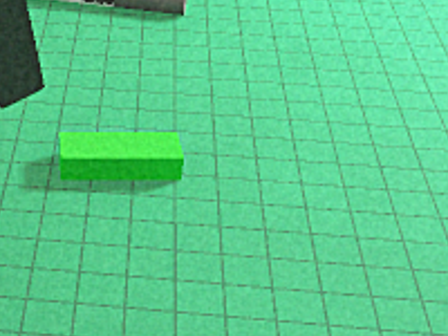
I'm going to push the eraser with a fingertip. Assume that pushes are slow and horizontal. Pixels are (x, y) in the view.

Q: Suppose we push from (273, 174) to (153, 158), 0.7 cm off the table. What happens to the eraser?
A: It slides along with almost no turn.
